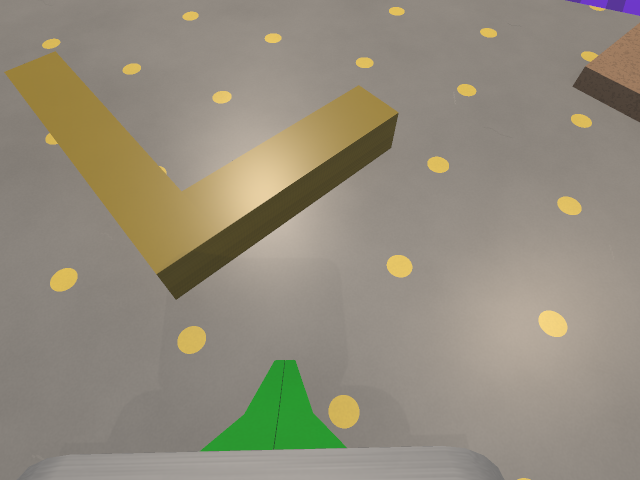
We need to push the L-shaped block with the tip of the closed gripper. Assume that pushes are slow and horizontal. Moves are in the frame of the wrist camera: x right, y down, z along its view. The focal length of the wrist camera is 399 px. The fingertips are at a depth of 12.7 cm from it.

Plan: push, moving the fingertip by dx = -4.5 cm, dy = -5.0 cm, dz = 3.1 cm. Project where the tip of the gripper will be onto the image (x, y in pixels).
(177, 213)

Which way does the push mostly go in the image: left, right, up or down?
up

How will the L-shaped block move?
It slides, and turns clockwise by about 10° (seen from above).
